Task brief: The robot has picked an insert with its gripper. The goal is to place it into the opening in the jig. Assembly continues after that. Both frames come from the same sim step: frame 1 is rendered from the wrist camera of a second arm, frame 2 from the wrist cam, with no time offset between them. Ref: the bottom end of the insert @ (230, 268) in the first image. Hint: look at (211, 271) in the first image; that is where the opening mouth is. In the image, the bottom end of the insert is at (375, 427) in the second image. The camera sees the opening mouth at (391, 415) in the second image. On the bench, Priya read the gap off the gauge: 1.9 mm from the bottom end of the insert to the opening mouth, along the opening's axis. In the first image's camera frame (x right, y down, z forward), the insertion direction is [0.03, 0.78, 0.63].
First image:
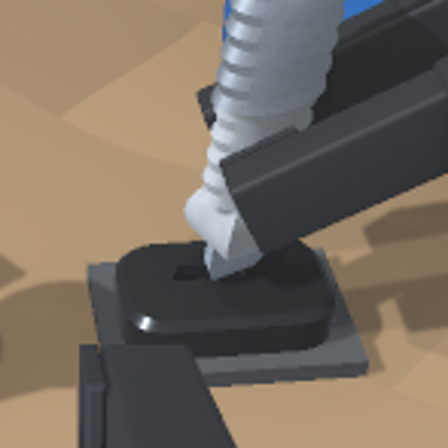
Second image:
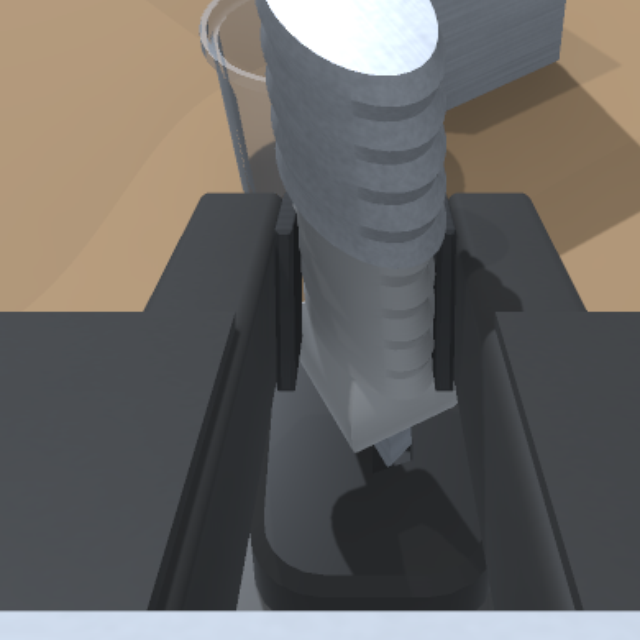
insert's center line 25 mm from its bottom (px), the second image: (365, 290)
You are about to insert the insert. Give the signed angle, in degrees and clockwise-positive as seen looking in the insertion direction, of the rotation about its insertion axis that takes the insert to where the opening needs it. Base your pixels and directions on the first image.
+27°
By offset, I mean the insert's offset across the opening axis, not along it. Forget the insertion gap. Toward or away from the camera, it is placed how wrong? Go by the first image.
Too much toward the camera
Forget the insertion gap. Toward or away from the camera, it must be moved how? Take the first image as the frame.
Away from the camera
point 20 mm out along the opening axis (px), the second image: (394, 298)
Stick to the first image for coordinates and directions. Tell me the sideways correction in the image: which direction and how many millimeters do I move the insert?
Left, 3.6 mm
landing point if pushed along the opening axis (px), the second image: (375, 437)
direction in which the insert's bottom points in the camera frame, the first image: [-0.07, 0.75, 0.66]
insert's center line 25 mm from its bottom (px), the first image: (253, 165)
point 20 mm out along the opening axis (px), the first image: (217, 188)
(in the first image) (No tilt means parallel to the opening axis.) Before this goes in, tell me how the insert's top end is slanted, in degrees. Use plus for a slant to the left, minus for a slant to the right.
-6°
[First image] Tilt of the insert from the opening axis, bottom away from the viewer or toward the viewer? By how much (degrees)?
1 deg away
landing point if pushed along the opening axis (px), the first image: (229, 276)
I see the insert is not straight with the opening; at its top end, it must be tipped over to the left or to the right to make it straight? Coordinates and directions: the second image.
It must be tipped to the right.
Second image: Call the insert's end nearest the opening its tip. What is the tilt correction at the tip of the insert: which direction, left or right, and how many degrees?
Left, 2°
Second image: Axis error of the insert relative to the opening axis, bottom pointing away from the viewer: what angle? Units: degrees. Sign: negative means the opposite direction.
5
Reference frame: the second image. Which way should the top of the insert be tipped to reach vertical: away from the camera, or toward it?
away
